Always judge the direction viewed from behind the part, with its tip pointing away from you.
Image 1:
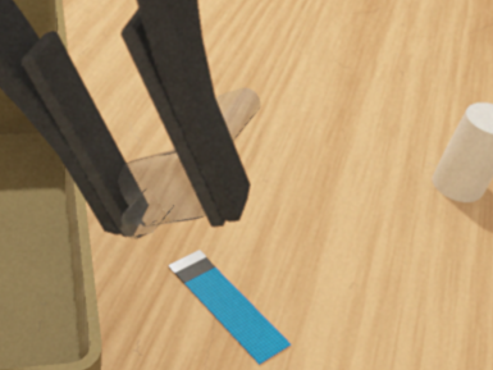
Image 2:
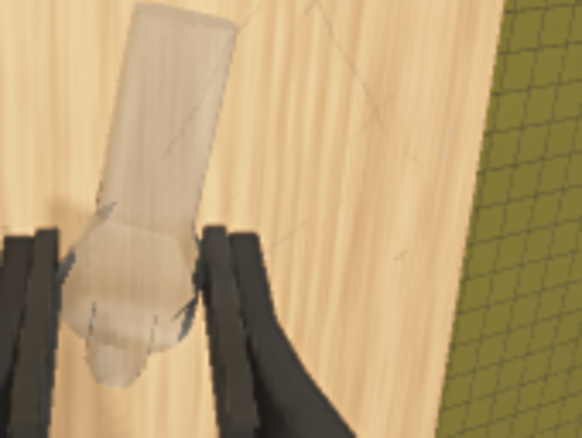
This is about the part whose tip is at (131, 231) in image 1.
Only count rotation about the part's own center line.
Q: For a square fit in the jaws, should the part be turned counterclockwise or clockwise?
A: Counterclockwise
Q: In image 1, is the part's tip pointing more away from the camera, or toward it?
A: Toward
